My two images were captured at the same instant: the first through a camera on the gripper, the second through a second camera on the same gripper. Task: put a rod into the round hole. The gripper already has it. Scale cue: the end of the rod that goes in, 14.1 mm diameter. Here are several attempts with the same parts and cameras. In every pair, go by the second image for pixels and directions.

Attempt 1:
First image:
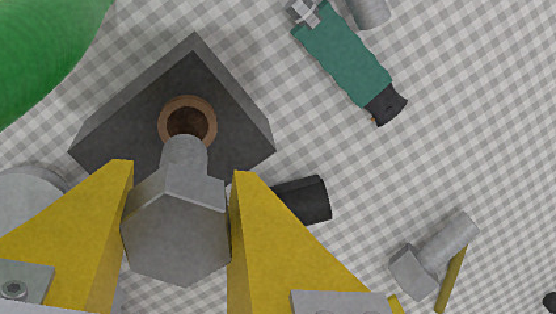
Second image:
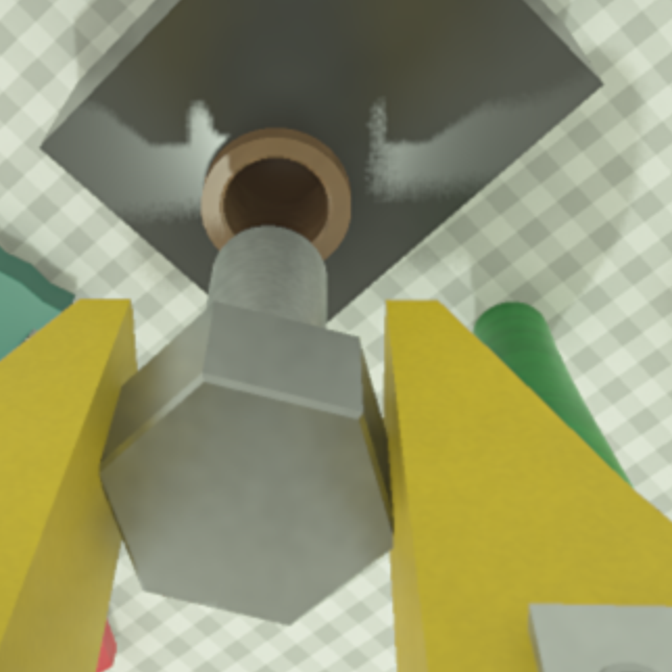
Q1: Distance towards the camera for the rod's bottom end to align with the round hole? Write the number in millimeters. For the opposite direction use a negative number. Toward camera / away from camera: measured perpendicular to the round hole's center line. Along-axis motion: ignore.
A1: 0.0
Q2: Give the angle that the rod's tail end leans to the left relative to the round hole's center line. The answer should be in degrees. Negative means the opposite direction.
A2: 0

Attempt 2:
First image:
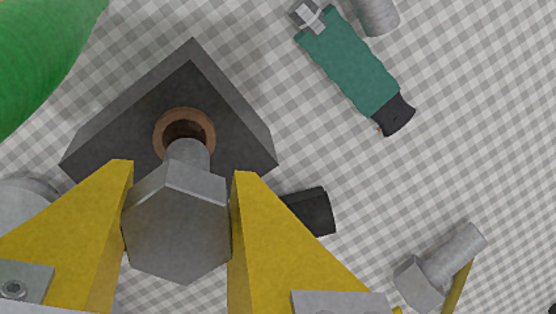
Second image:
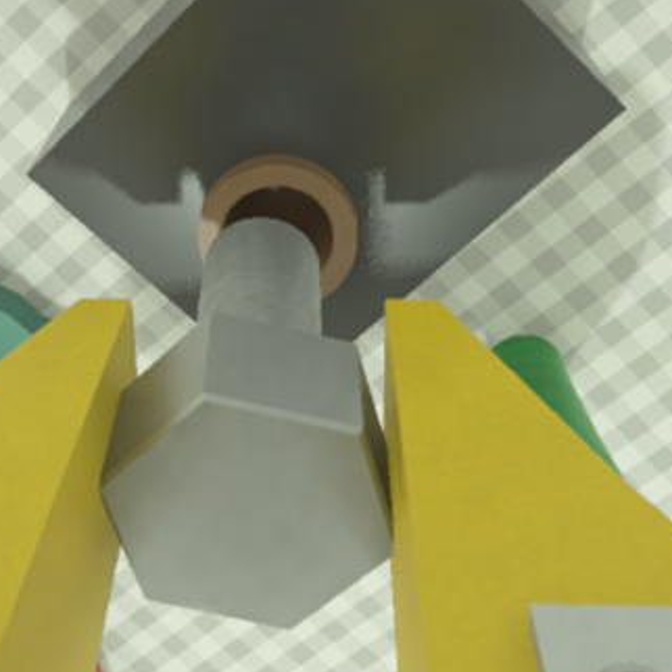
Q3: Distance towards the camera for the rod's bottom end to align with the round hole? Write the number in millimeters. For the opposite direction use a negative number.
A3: -0.8
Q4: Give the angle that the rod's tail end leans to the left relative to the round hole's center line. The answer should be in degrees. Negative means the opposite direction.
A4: -2

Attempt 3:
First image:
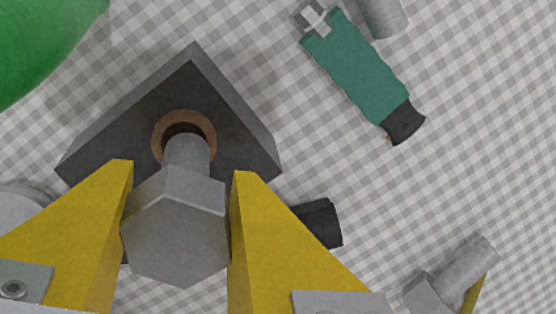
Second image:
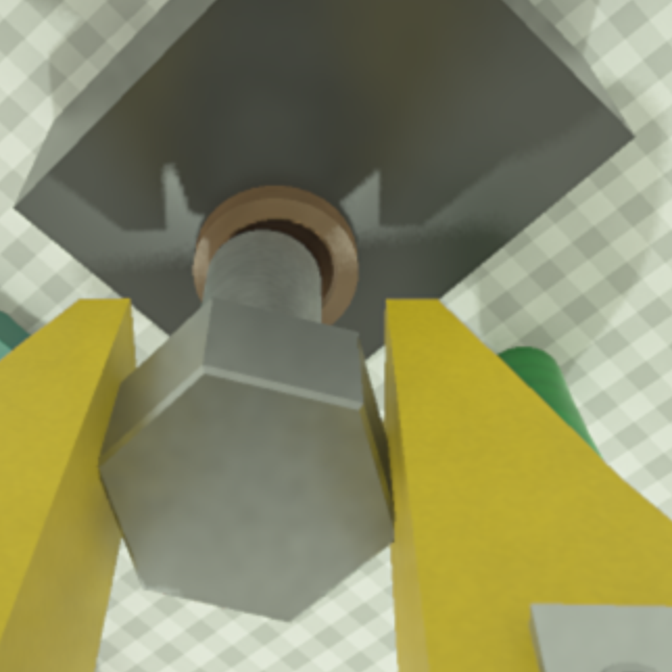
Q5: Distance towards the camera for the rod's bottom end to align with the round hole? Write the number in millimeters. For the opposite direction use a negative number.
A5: -0.8
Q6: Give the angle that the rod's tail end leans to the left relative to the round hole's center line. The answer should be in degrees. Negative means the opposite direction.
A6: 1

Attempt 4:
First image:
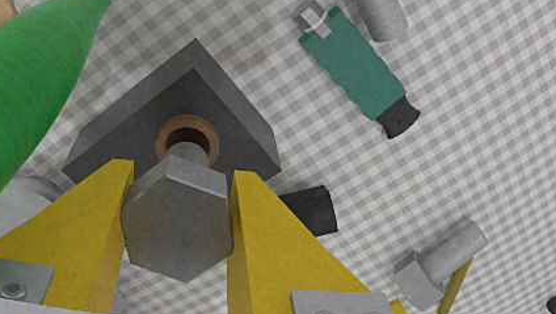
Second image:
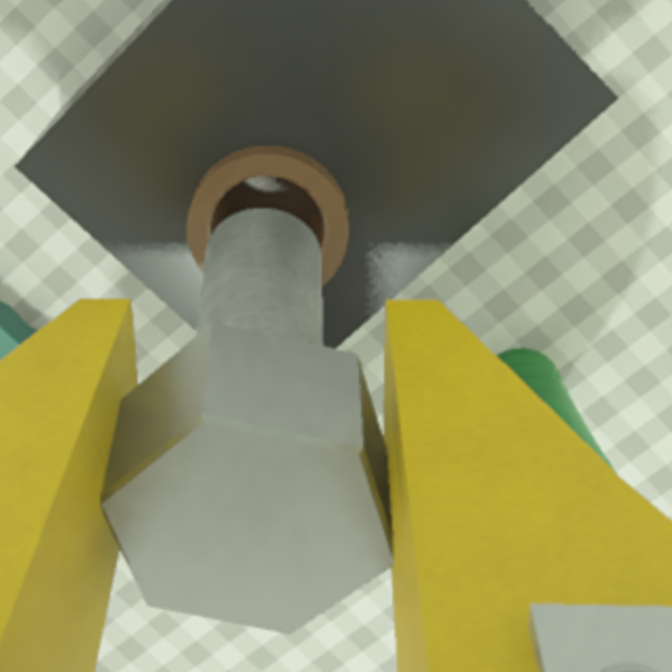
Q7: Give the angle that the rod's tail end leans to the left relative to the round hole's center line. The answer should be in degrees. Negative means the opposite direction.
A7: -3

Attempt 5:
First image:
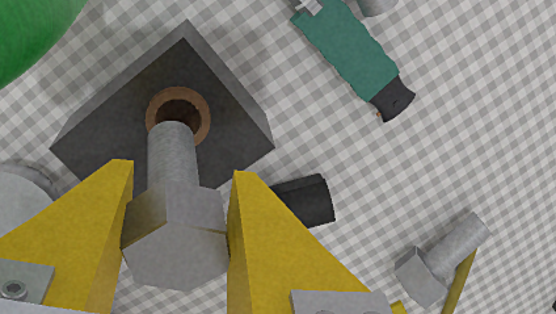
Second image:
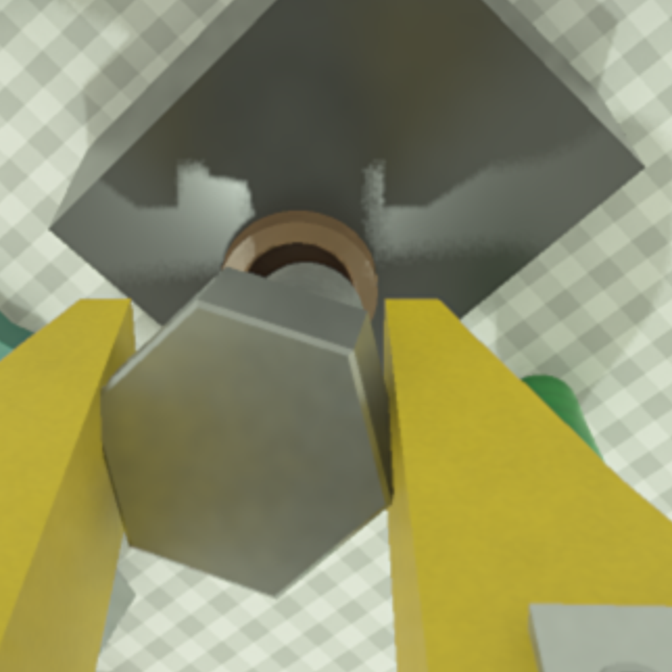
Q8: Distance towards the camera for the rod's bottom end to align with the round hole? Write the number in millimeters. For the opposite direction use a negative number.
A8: -2.0
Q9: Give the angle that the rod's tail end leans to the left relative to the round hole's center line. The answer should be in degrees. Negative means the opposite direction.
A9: 8

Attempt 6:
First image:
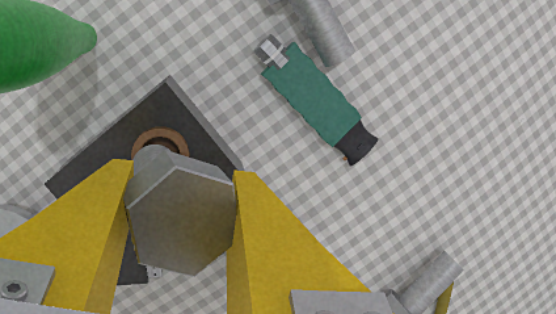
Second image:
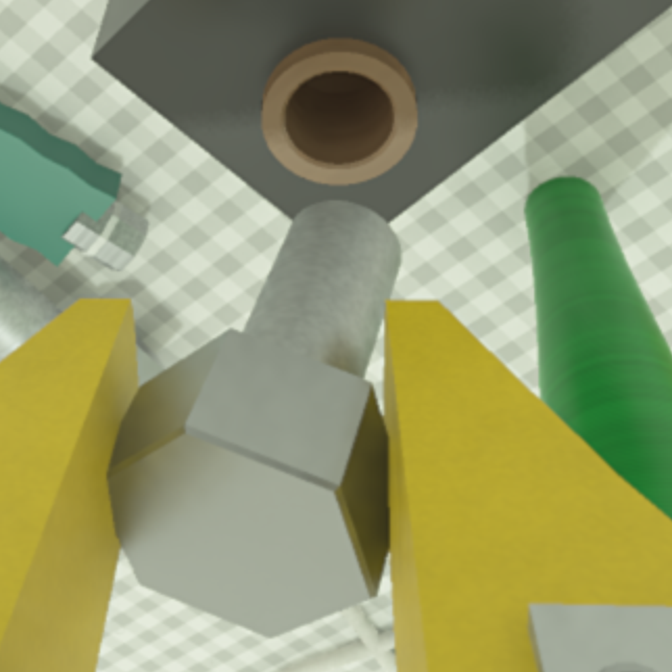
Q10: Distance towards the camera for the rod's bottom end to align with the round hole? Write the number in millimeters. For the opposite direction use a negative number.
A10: 3.2
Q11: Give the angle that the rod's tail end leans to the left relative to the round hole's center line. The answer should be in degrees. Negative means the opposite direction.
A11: 14
